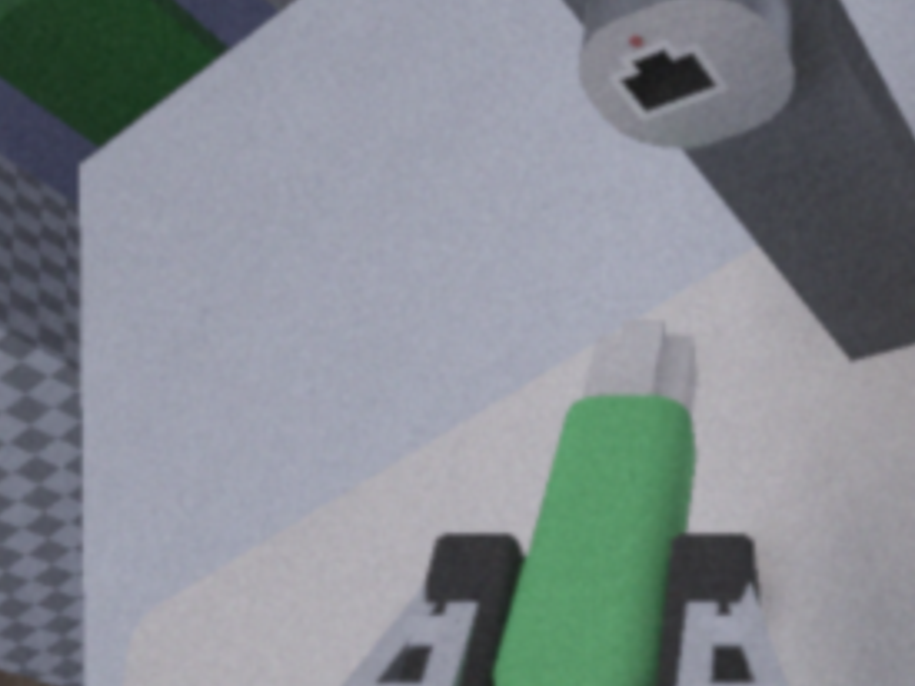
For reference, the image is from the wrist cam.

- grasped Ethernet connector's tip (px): (648, 354)
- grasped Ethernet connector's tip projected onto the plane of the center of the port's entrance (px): (666, 96)
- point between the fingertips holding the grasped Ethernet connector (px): (605, 565)
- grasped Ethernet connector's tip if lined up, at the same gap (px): (650, 342)
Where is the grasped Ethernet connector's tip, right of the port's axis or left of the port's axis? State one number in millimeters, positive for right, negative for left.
-0.1
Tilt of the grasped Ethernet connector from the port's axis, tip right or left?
right
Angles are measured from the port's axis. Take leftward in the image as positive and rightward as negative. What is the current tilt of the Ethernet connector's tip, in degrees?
-4°
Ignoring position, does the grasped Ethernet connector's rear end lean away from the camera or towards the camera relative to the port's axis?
towards
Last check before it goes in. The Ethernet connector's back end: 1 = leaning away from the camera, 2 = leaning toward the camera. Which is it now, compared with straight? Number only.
2
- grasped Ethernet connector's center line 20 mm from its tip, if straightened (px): (638, 500)
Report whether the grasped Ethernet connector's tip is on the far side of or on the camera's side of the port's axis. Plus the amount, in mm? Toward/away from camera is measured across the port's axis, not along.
2.7 mm to the far side
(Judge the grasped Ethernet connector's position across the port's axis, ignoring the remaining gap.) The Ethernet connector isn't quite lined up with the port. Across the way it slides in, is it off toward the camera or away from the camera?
away
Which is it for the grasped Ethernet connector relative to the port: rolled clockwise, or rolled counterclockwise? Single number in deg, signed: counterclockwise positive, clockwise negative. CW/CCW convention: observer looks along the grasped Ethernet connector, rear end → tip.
-24
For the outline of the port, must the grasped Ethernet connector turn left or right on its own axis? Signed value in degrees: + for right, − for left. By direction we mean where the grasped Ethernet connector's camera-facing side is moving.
-24
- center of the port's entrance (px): (668, 83)
